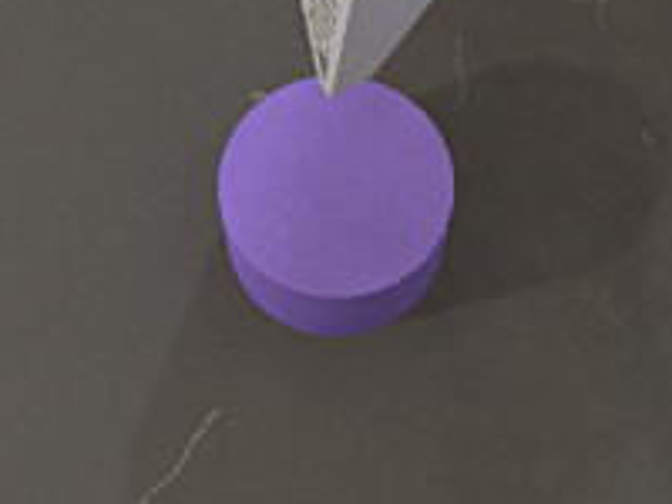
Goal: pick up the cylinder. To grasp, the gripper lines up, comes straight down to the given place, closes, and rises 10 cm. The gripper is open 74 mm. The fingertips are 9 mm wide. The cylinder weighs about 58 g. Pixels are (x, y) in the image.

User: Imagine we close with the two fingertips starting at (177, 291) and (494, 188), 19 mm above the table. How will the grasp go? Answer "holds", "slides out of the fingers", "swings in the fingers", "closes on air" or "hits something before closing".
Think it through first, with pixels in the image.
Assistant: Way in: clear.
The fingers overlap it by 13 mm from their tips.
Width at the pads: 49 mm
Once gripped, the pads press on it about 5° from head-on.
Weight: about 58 g
Center of mass: (336, 207), 8 mm horizontally from the middle of where it's gripped
The pads can hold that.
Answer: holds
